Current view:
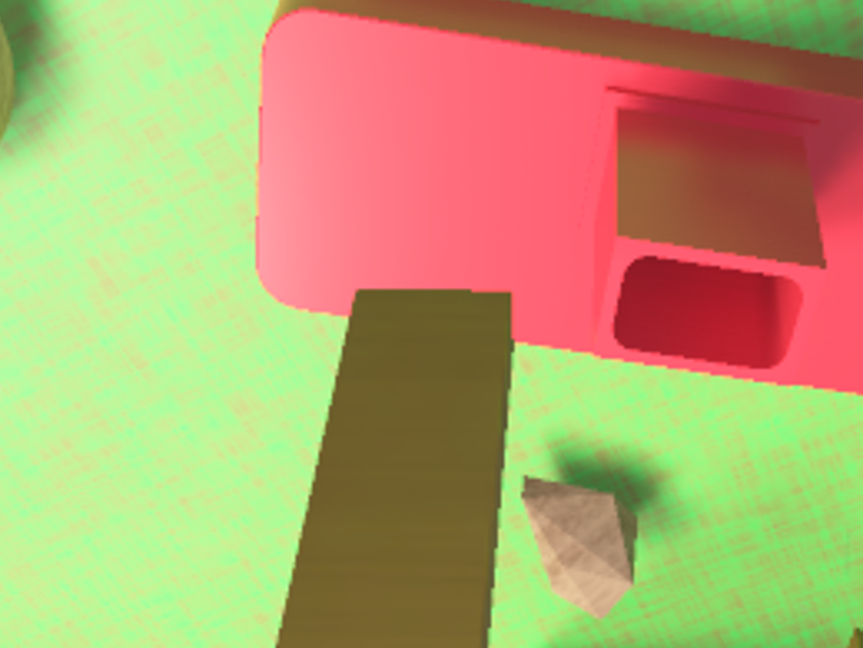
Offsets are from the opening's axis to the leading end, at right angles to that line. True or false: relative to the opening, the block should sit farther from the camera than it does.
True
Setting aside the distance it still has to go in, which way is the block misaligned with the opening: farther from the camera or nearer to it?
Nearer
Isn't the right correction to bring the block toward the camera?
No
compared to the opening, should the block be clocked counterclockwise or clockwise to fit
clockwise
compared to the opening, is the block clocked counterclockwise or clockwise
counterclockwise
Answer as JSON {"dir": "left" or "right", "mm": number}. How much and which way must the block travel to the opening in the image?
{"dir": "right", "mm": 33}
